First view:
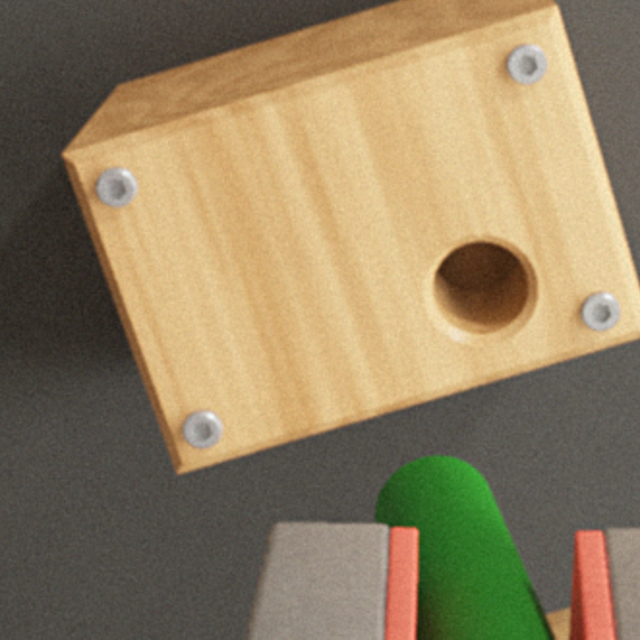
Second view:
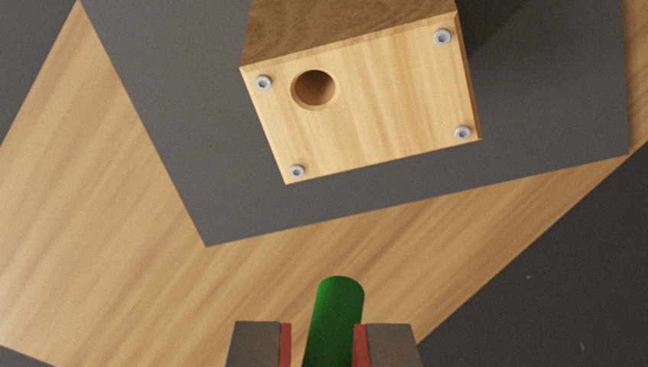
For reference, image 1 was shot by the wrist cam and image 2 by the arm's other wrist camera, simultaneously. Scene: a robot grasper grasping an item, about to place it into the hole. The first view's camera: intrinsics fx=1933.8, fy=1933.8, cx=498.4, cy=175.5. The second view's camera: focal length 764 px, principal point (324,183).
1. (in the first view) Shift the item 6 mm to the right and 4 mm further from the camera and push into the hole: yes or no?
No. Tilt the item's back end 8° to the left, pivoting on its leading end. Then make that move, and guide it straight in.

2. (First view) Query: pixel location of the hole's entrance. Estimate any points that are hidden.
(480,290)

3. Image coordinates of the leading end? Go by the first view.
(432,506)

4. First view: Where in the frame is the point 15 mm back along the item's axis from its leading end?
(459,582)

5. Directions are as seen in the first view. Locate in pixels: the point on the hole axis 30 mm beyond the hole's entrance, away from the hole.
(489,368)

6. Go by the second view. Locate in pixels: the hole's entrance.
(315,89)

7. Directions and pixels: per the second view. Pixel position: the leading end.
(341,289)

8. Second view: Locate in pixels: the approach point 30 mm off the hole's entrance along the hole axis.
(313,148)

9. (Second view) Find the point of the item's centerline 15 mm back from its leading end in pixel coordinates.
(332,342)

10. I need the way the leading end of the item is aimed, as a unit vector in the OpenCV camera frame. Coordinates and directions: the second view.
[0.14, -0.59, 0.80]

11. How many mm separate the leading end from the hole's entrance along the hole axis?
77 mm

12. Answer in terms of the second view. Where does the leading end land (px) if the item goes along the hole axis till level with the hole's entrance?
(337,101)

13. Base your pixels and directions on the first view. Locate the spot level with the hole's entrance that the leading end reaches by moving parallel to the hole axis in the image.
(427,261)

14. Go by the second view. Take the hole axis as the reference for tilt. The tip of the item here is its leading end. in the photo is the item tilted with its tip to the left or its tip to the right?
right
